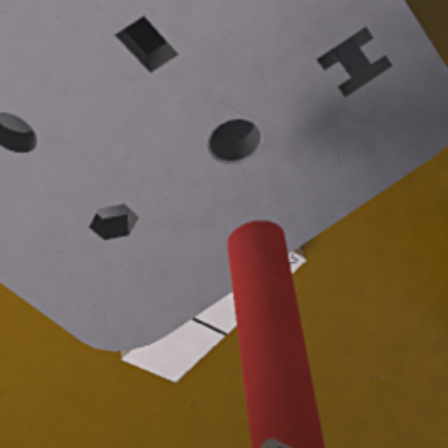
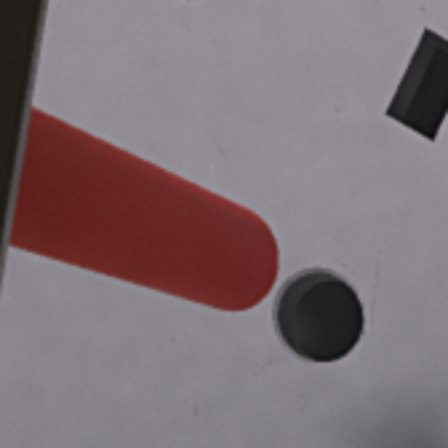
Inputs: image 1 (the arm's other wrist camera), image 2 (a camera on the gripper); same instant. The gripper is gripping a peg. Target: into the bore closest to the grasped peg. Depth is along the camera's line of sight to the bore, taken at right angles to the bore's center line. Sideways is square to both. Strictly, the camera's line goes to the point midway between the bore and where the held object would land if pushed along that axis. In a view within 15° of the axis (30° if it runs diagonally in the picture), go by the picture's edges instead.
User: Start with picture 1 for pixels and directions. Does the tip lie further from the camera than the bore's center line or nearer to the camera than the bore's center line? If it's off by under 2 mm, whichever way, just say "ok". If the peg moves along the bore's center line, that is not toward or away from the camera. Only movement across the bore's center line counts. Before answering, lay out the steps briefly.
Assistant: Picture 1: tip at x=255, y=237, bore at x=235, y=141
Picture 2: tip at x=234, y=259, bore at x=319, y=317
Let g be the gap along the axis, d the offset away from picture 1's camera, and s the offset to the right in picture 1
s ≈ -1.2 mm
In picture 1 it looks 15.9 mm out along the axis: 0.6 g + 0.8 d = 15.9
In picture 2 it looks -1.5 mm across the axis (down is positive): 0.9 d + 0.43 s = -1.5
Solving: g = 28.0 mm, d = -1.1 mm
Final answer: ok
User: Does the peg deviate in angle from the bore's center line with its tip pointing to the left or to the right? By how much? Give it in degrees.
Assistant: 5° right
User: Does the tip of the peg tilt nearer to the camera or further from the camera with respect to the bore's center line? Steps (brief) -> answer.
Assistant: Tip at x=255, y=237
30 mm back along its center line: x=281, y=401
If it were straight, that would be at x=296, y=383
The difference has a component of 12.7 px further from the camera
At about 4.73 px/mm, that's 12.7 / 4.73 = 2.7 mm
Its tail end leans asin(2.7 / 30) = 5° that way, so its tip points nearer to the camera
Final answer: Nearer
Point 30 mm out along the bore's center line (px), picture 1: x=266, y=247
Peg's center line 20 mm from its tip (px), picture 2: x=116, y=214
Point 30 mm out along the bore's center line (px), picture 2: x=227, y=274
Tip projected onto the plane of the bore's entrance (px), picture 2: x=318, y=302
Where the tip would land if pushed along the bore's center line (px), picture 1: x=228, y=139
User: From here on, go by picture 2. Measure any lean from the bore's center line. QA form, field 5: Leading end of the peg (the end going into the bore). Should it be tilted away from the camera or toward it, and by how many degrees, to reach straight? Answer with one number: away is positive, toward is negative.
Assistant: 7°
